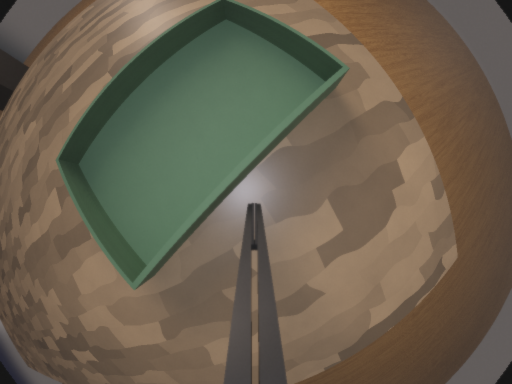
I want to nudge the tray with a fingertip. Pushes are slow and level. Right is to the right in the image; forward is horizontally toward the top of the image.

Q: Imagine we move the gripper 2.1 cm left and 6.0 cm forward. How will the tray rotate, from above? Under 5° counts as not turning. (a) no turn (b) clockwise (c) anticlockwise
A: c
